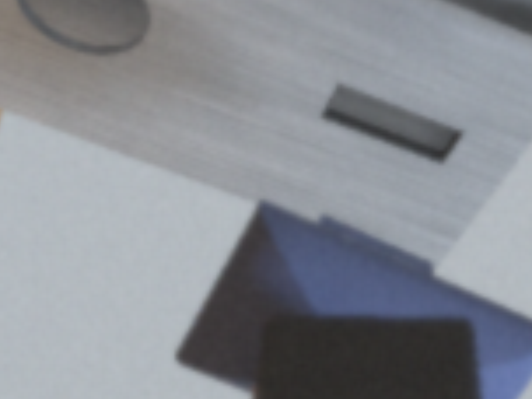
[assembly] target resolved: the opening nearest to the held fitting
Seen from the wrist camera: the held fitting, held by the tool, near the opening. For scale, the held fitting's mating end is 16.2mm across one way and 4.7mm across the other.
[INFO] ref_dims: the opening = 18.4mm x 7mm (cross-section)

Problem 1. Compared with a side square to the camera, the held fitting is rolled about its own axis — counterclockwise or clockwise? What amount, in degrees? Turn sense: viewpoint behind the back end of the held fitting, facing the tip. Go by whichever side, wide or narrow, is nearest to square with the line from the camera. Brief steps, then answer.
Across its tip, its midline runs from (315, 227) to (421, 274)
Square to the camera, that would run from (309, 250) to (428, 252)
So it's rolled about 26° clockwise
So: clockwise, 26°

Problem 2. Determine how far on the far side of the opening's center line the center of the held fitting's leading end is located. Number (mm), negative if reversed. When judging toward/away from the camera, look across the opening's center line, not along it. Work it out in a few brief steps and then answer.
Tip at (369, 251), opening at (391, 124)
Gap along the axis ≈ 24.3 mm
Pushed straight in, it lands at (396, 116)
Its miss has a component of 8.6 px to the near side
Scale that way ≈ 4.78 px/mm
Offset = 8.6 / 4.78 = 1.8 mm
So: -1.8

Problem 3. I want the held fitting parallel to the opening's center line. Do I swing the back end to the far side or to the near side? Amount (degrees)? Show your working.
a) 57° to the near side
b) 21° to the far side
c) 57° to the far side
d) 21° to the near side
If it were straight, the held fitting would be seen about 53° from end-on
It's seen about 32° from end-on
Its back end leans 53 - 32 = 21° to the near side, so its tip points to the far side
So: b

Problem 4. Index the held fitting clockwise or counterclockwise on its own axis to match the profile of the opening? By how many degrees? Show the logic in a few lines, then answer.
Across its tip, its midline runs from (315, 227) to (421, 274)
Matched to the opening, that would run from (313, 231) to (423, 270)
So it's rolled about 4° clockwise
So: counterclockwise, 4°

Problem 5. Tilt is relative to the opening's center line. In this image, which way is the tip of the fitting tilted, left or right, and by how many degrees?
Left, 5 degrees

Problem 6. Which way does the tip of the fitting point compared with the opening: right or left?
Left
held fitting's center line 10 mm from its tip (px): (368, 294)
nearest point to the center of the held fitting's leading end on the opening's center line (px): (364, 258)
